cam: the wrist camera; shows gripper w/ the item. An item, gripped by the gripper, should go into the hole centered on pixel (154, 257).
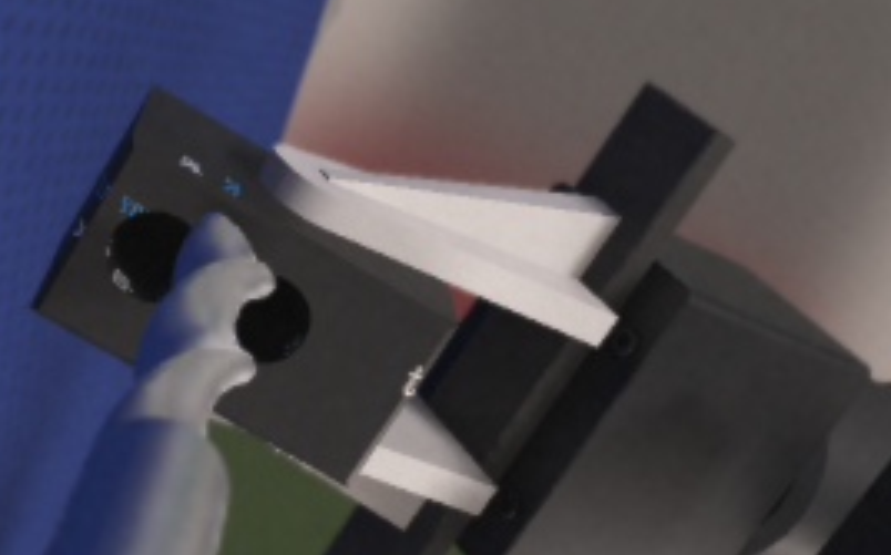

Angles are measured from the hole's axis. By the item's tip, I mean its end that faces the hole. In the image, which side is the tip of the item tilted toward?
Right
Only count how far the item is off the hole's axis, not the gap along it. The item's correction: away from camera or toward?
Away from the camera.
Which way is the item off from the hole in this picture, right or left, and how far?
Right, 9.9 mm
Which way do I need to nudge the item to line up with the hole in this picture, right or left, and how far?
Left, 9.9 mm
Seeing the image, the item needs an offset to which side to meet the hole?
The left
